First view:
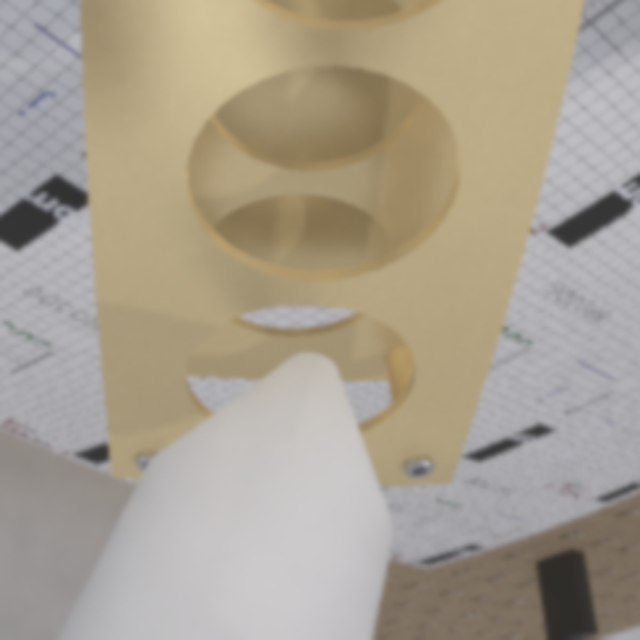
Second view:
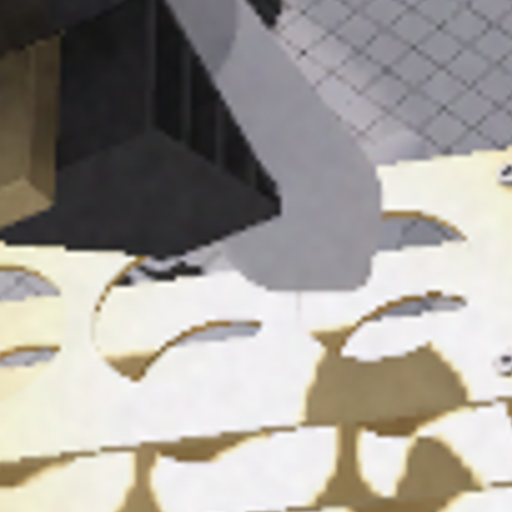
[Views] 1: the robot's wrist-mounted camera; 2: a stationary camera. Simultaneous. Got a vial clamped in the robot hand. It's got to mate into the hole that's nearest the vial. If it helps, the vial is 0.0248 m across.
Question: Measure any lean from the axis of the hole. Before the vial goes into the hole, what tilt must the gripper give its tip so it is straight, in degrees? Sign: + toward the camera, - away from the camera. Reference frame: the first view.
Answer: +6.3°

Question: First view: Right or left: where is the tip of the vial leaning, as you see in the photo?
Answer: right

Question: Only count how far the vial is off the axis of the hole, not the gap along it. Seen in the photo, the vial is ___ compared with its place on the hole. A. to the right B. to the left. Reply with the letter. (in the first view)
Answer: A

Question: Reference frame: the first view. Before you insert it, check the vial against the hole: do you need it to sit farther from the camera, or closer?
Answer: Farther

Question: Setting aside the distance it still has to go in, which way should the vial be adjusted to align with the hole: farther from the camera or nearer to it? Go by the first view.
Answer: Farther
